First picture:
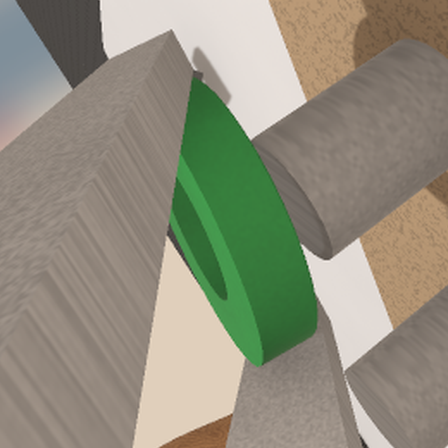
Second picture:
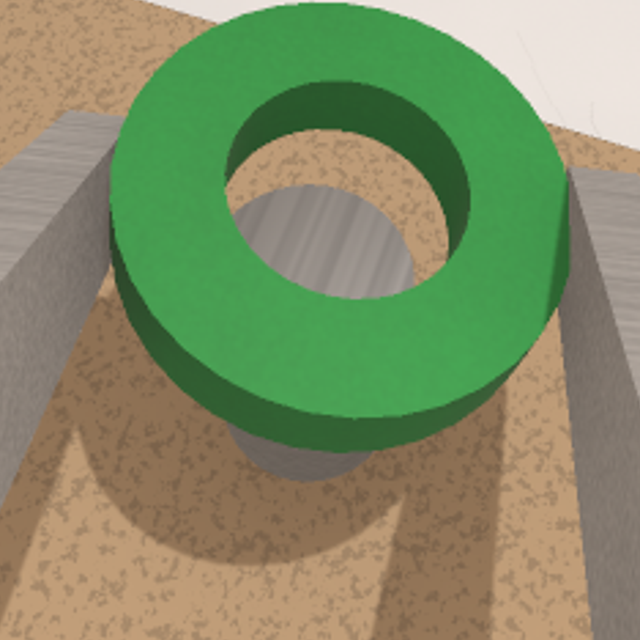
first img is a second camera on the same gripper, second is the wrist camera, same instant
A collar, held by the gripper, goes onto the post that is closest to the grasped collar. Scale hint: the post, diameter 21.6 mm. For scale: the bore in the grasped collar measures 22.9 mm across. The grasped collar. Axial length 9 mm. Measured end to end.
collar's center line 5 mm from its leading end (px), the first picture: (213, 218)
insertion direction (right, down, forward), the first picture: [0.81, -0.52, 0.28]
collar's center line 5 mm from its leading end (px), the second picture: (343, 202)
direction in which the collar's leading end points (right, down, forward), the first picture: [0.88, -0.39, 0.29]
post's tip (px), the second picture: (307, 279)
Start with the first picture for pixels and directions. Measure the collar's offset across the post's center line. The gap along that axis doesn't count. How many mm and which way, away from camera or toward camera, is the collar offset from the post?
1.7 mm away from the camera.
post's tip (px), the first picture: (286, 200)
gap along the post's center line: 5.6 mm
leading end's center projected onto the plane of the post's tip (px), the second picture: (334, 254)
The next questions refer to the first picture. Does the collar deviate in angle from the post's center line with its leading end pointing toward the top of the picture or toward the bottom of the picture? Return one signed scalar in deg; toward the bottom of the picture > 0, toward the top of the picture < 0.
8
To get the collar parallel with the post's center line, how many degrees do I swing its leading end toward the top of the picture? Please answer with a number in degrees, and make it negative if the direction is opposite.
8
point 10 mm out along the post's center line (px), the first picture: (233, 238)
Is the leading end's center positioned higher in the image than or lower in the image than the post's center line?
higher
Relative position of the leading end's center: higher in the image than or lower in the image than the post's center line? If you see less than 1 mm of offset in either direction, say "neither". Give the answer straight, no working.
higher
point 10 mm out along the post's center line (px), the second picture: (306, 232)
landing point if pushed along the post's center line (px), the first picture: (271, 184)
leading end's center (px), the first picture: (242, 204)
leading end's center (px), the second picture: (334, 227)
